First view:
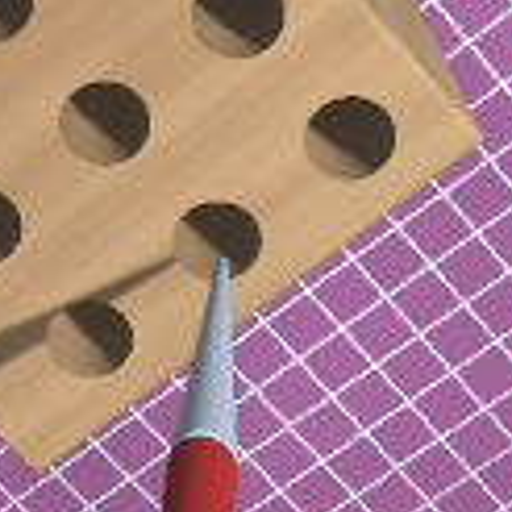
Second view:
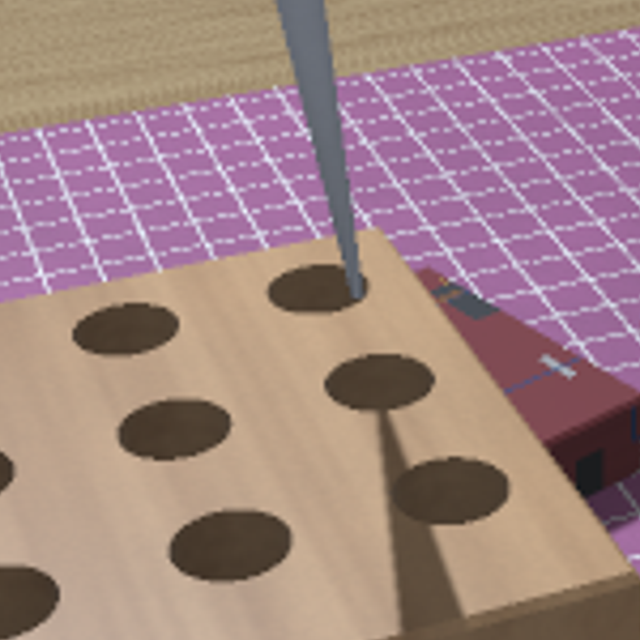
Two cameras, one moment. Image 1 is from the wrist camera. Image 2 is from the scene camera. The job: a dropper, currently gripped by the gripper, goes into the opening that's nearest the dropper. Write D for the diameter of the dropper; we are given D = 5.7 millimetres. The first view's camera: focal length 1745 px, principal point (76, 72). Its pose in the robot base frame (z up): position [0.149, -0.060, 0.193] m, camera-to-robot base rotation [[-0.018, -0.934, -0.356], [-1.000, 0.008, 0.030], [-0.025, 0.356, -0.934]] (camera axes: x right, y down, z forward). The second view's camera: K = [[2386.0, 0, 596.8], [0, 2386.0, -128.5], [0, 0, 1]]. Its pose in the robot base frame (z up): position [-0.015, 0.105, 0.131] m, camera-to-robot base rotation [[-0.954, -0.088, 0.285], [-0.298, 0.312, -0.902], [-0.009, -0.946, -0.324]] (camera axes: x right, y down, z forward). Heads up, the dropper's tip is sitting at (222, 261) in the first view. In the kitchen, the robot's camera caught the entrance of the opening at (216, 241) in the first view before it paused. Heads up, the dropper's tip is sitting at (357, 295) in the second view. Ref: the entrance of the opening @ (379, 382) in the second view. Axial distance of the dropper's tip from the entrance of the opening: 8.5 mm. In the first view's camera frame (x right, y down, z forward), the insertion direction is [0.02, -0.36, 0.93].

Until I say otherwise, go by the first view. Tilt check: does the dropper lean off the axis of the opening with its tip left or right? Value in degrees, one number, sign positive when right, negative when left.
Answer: 4

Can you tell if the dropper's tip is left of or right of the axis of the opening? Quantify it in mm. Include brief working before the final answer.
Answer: Tip at (222, 261), opening at (216, 241)
Gap along the axis ≈ 8.5 mm
Pushed straight in, it lands at (218, 226)
Its miss has a component of 3.1 px right
Scale that way ≈ 8.98 px/mm
Offset = 3.1 / 8.98 = 0.3 mm
Final answer: right, 0.3 mm

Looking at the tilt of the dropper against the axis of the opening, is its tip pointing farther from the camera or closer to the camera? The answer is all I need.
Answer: farther

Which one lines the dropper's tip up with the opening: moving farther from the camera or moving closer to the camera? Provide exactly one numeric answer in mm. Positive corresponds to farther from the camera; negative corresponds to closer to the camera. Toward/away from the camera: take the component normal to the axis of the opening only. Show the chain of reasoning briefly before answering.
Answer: The first view: tip at (222, 261), opening at (216, 241)
The second view: tip at (357, 295), opening at (379, 382)
Let g be the gap along the axis, d the offset away from the first view's camera, and s the offset to the right in the first view
s ≈ 0.3 mm
In the first view it looks 2.2 mm out along the axis: 0.45 g + 0.89 d = 2.2
In the second view it looks 7.7 mm out along the axis: 0.86 g - 0.15 d + 0.49 s = 7.7
Solving: g = 8.5 mm, d = -1.8 mm
Final answer: 1.8
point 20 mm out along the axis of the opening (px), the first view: (226, 329)
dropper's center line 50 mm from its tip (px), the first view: (199, 491)
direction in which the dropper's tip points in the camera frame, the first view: [0.12, -0.26, 0.96]
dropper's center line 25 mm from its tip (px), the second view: (309, 48)
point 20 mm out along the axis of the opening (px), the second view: (370, 183)
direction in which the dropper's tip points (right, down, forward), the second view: [0.13, 0.92, 0.37]
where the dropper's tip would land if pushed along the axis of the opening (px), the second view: (361, 378)

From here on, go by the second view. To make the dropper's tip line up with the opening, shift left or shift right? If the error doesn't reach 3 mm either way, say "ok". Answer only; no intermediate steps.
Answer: ok

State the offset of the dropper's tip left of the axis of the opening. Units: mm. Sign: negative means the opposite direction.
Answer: 1.6
